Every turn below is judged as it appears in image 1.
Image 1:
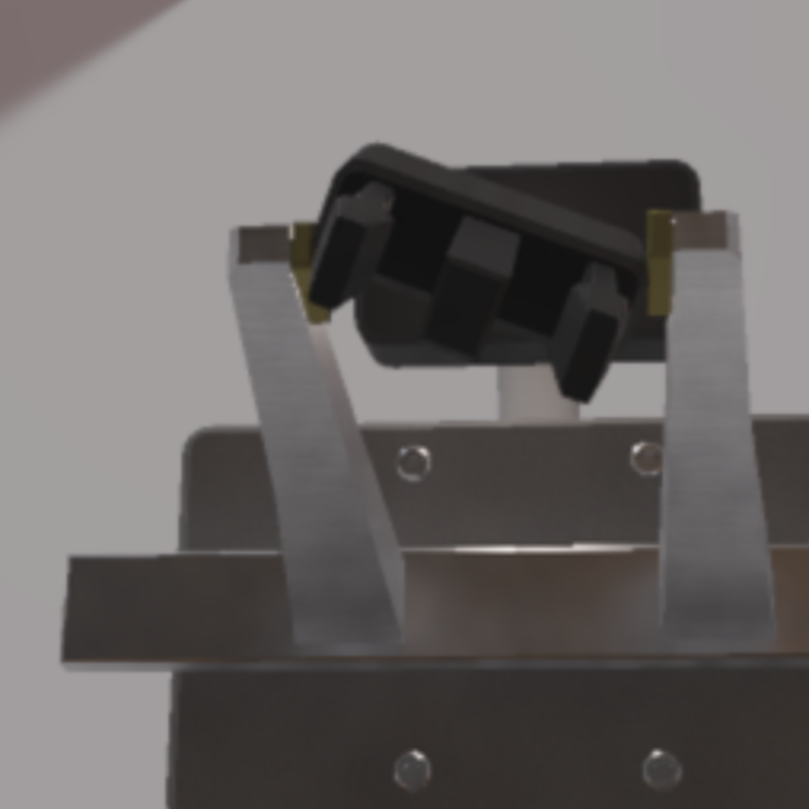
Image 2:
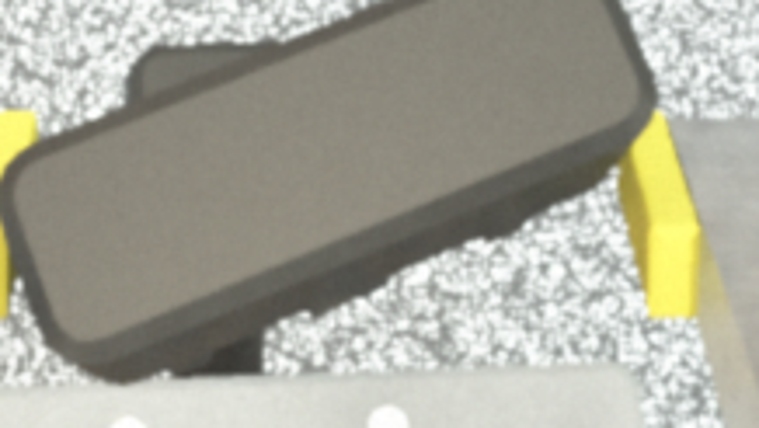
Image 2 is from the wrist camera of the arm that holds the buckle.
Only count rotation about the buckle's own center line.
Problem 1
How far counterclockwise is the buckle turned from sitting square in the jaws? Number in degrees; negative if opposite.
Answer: -22
